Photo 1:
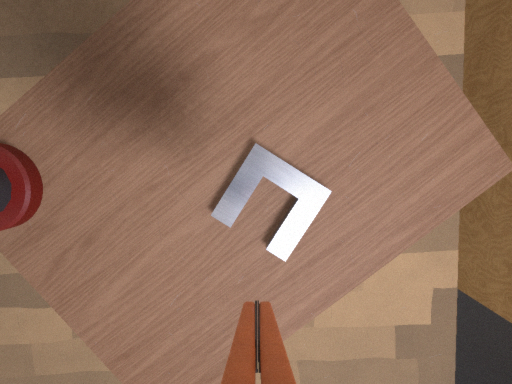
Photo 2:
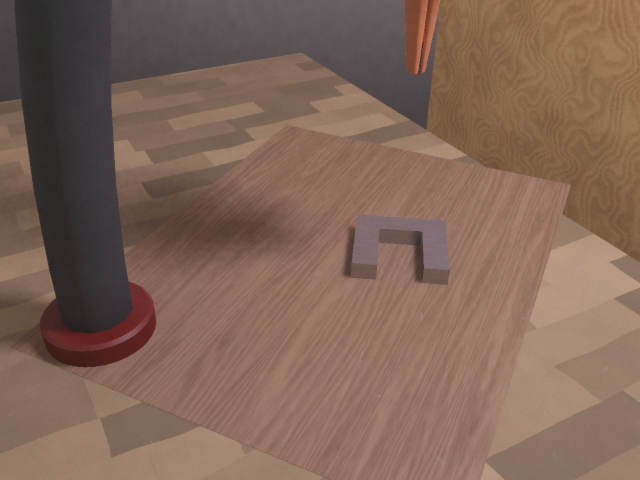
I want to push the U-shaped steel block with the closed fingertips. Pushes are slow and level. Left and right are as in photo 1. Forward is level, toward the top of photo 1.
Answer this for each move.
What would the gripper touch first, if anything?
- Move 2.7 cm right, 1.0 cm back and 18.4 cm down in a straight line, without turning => The U-shaped steel block
